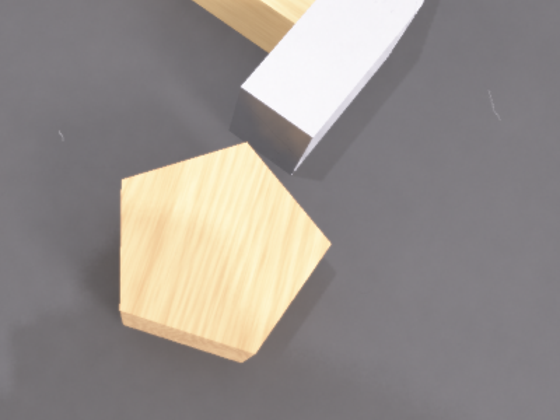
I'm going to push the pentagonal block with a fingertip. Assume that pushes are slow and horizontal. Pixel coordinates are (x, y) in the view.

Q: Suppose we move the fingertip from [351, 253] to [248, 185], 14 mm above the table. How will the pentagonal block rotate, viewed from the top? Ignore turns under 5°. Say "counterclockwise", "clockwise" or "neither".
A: counterclockwise
